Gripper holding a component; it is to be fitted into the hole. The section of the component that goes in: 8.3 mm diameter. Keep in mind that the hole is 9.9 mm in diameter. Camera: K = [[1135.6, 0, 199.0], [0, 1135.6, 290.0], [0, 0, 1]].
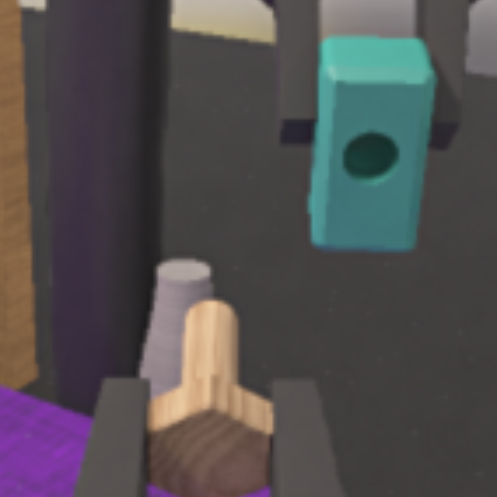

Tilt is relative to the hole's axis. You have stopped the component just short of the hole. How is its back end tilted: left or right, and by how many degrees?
Right, 2.4°
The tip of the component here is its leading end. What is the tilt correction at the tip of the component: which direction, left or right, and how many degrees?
Right, 2.4°
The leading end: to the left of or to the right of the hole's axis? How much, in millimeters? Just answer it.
26.9 mm left
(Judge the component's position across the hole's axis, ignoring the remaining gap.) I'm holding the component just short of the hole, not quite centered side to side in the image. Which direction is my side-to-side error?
Leftward.
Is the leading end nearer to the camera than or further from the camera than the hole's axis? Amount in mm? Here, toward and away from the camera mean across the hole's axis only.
13.9 mm further
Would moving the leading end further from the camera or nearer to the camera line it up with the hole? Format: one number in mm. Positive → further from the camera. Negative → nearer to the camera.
-13.9
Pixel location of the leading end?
x=211, y=322
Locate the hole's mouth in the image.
x=370, y=158
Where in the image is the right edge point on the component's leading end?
x=237, y=321
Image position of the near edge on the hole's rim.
x=371, y=131
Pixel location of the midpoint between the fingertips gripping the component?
x=209, y=420
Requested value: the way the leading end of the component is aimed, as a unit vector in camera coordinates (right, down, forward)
[0.02, -0.53, 0.85]
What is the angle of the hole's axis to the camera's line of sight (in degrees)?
25.9
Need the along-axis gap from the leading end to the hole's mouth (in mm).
29.1
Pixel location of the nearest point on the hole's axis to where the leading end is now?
x=384, y=242
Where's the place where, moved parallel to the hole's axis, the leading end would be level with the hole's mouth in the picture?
x=219, y=233
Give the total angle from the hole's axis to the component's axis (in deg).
2.4
